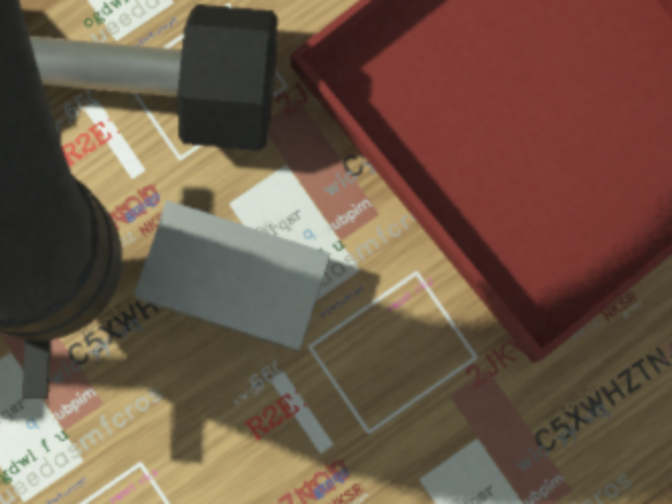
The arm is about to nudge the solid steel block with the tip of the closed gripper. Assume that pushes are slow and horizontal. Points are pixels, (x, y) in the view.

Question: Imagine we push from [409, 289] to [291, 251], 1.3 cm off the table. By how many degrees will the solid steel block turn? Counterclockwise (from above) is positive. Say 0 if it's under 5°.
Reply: 16
